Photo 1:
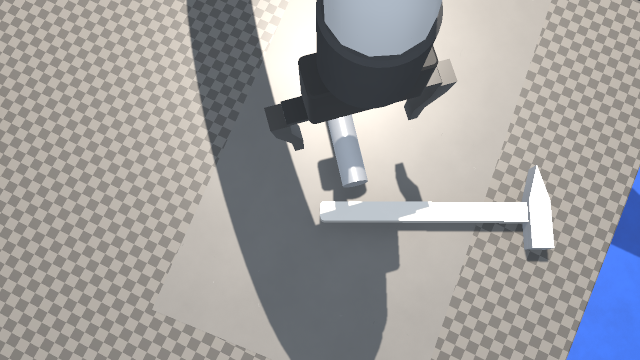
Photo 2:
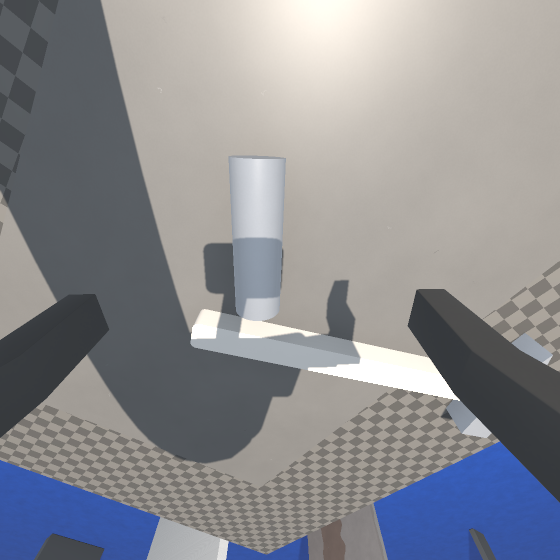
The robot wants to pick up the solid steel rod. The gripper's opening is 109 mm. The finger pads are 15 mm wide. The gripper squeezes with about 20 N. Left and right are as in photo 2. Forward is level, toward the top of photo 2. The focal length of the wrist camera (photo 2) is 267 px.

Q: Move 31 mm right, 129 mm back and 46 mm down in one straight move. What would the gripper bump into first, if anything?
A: Nothing
